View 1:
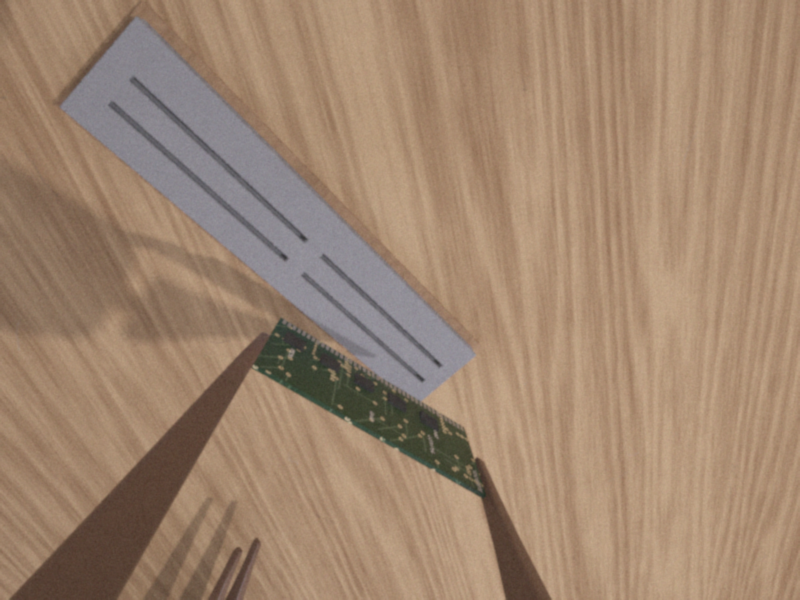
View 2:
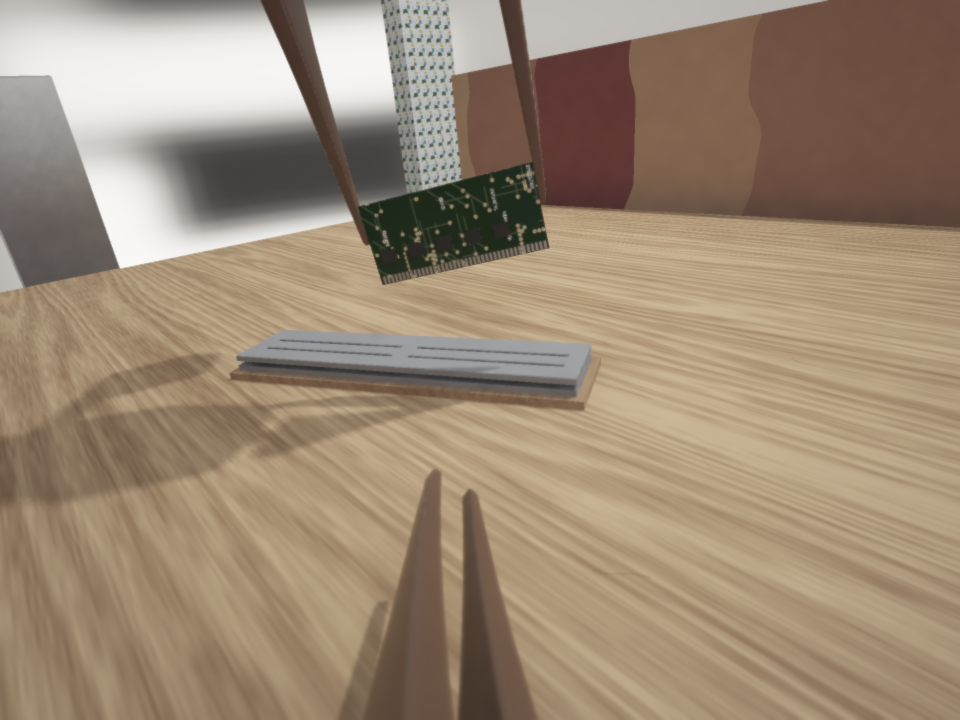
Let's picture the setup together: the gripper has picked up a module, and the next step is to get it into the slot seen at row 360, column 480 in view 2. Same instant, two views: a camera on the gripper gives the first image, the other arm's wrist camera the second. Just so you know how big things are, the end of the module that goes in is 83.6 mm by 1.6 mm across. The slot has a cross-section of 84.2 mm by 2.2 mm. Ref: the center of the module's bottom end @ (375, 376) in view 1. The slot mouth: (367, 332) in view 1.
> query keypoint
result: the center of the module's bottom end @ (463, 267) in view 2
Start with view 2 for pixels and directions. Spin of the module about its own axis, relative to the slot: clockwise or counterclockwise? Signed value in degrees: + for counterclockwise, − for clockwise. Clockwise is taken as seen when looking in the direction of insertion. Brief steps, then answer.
Across its leading end, its midline runs from (386, 284) to (545, 248)
Matched to the slot, that would run from (393, 279) to (542, 253)
So it's rolled about 13° counterclockwise
So: 13

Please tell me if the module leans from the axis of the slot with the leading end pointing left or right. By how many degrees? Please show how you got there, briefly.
Leading end at (463, 267)
30 mm back along its center line: (447, 204)
If it were straight, that would be at (456, 202)
The difference has a component of 9.8 px left
At about 2.17 px/mm, that's 9.8 / 2.17 = 4.5 mm
Its rear end leans asin(4.5 / 30) = 9° that way, so its leading end points right
So: 9 deg right

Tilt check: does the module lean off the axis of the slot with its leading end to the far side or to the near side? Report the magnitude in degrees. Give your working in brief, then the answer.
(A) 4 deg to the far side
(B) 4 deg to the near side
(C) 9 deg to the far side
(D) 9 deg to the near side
If it were straight, the module would be seen about 76° from end-on
It's seen about 80° from end-on
Its rear end leans 80 - 76 = 4° to the far side, so its leading end points to the near side
So: B

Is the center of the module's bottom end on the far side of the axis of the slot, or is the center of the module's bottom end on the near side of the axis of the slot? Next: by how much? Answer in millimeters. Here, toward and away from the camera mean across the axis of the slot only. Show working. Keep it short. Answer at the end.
View 2: leading end at (463, 267), slot at (480, 360)
View 1: leading end at (375, 376), slot at (367, 332)
Let g be the gap along the axis, d the offset away from view 2's camera, and s the offset to the right in view 2
s ≈ -3.9 mm
In view 2 it looks 45.5 mm out along the axis: 0.92 g + 0.4 d = 45.5
In view 1 it looks 17.1 mm out along the axis: 0.48 g - 0.72 d + 0.5 s = 17.1
Solving: g = 47.3 mm, d = 5.0 mm
So: 5.0 mm to the far side
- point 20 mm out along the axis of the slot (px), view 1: (372, 353)
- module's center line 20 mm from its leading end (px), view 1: (375, 403)
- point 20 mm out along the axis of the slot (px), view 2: (477, 323)
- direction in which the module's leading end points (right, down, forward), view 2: [0.24, 0.91, 0.34]
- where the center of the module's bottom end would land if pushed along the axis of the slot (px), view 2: (473, 357)
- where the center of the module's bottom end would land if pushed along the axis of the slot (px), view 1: (364, 320)
